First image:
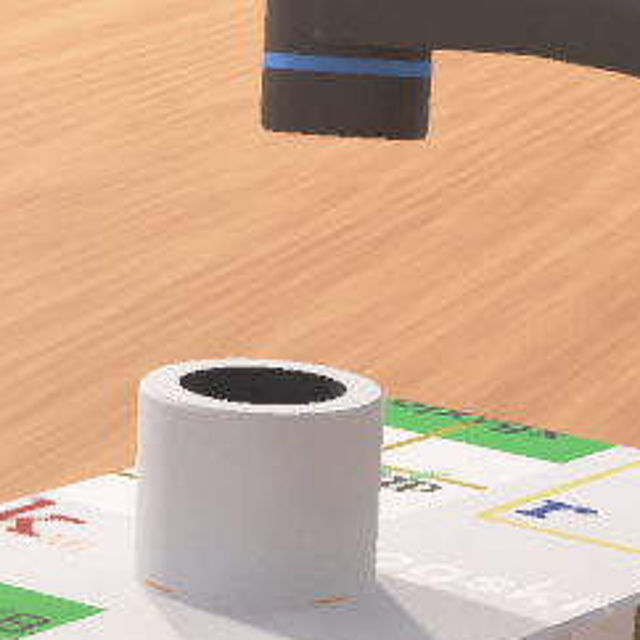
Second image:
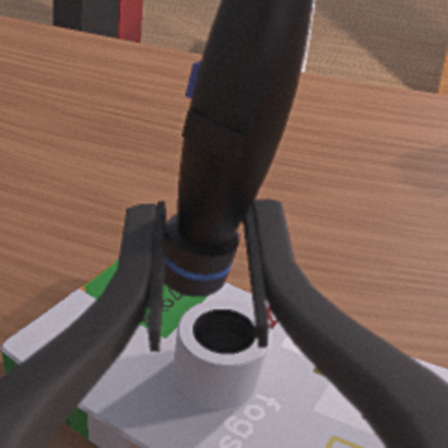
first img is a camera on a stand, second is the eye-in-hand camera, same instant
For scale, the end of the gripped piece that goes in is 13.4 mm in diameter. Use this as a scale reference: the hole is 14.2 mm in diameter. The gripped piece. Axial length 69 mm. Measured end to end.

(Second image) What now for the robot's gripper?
Swing the gripped piece's top 7° left, pivoting on its lower end. Move the gripped piece 8.6 mm right and 7.2 mm away from the camera. Then push it straight in.
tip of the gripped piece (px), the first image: [343, 134]
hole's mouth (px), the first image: [262, 385]
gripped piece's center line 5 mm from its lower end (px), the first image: [347, 71]
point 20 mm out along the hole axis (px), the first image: [273, 147]
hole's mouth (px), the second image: [224, 330]
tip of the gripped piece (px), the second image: [190, 273]
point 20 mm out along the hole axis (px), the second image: [236, 266]
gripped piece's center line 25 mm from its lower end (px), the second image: [223, 167]
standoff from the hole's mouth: 22.9 mm
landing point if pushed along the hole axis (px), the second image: [181, 349]
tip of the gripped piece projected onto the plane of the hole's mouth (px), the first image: [329, 415]

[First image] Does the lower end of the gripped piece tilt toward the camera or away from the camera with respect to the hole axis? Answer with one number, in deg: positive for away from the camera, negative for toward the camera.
-7

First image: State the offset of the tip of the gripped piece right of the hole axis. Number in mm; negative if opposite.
5.6

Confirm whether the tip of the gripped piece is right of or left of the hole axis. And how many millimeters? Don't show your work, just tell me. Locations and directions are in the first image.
5.6 mm right
